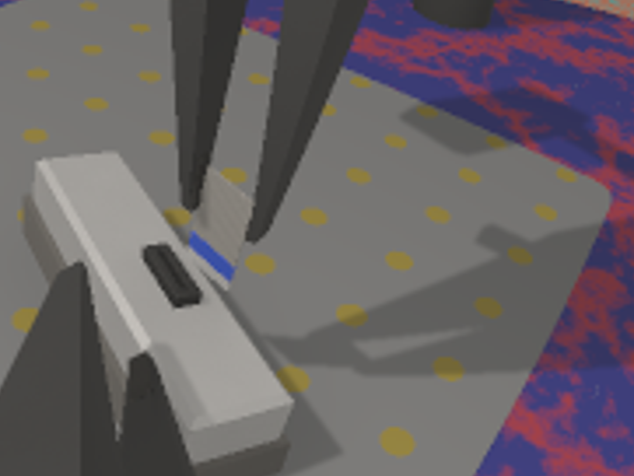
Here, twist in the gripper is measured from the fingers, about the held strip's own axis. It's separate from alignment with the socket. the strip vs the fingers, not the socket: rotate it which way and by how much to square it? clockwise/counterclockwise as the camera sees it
counterclockwise, 9.9°
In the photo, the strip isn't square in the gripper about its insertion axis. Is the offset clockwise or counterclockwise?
Clockwise
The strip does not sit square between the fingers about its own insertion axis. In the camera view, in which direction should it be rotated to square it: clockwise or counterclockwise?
Counterclockwise
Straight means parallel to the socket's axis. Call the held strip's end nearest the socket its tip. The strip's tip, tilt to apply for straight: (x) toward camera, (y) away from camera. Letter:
x
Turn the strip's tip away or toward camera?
toward
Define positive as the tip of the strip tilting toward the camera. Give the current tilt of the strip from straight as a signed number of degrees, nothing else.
-14.8
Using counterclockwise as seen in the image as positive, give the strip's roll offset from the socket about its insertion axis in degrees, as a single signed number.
20.4
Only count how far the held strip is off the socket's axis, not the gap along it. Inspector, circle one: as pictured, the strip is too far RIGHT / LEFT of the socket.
Right
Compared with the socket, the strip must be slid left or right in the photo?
Left
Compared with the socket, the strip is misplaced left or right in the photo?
Right
